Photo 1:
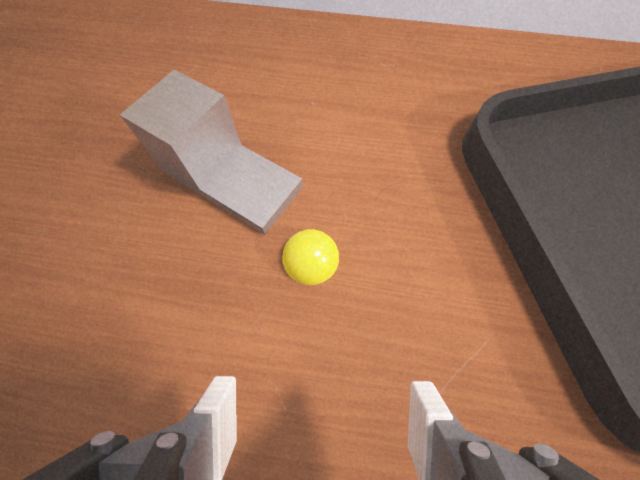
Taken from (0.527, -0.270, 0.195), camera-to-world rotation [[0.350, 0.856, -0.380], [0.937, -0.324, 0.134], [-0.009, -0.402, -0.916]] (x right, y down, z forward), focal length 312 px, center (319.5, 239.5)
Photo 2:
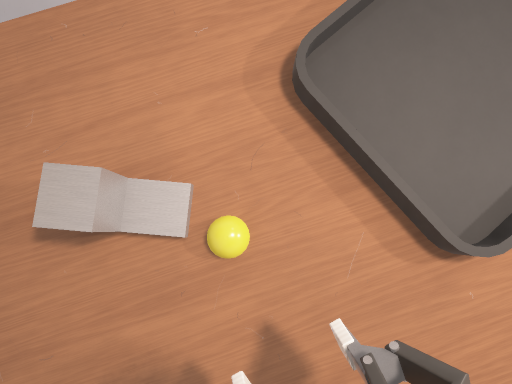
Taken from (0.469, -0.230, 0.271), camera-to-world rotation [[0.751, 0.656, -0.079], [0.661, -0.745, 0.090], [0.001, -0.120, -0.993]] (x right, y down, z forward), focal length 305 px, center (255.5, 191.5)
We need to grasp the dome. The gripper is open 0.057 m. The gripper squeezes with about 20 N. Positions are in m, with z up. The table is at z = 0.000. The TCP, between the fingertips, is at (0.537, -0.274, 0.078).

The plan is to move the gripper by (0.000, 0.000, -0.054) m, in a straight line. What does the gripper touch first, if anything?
Nothing

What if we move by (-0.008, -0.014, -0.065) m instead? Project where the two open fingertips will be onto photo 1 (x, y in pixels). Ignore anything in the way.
(237, 393) and (346, 396)

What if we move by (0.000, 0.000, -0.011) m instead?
(244, 406) and (400, 410)

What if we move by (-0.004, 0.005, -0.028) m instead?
(262, 388) and (398, 392)

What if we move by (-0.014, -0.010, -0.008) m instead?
(207, 378) and (361, 382)

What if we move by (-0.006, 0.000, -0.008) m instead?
(237, 389) and (395, 393)

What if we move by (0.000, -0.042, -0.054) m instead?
(180, 433) and (300, 436)
